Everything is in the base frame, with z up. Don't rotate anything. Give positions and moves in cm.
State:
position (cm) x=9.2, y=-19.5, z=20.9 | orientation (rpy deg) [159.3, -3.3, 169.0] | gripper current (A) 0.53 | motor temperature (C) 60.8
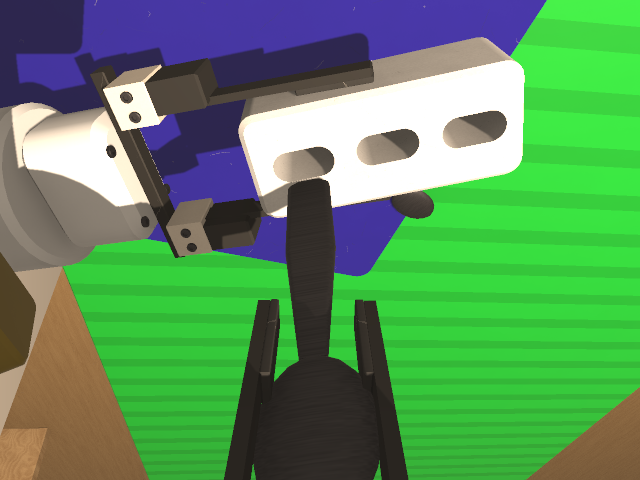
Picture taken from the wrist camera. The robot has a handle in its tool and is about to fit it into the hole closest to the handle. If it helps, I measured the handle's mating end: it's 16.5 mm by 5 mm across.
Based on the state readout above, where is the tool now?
x=9.2, y=-19.5, z=20.9
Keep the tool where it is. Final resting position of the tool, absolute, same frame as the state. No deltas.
x=9.2, y=-19.5, z=20.9
